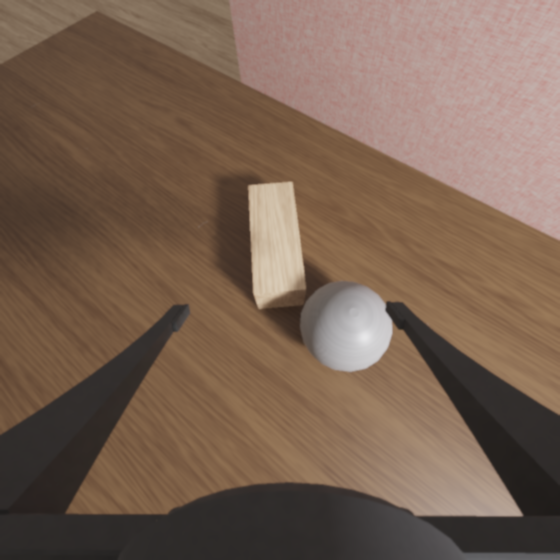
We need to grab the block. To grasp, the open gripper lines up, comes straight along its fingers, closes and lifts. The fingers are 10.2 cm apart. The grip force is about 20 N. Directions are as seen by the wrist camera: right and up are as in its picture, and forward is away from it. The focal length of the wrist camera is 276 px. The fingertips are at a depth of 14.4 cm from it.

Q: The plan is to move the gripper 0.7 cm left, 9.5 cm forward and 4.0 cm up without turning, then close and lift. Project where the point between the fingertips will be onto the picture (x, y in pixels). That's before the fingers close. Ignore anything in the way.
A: [275, 250]

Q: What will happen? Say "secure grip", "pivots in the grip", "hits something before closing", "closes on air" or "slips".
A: secure grip
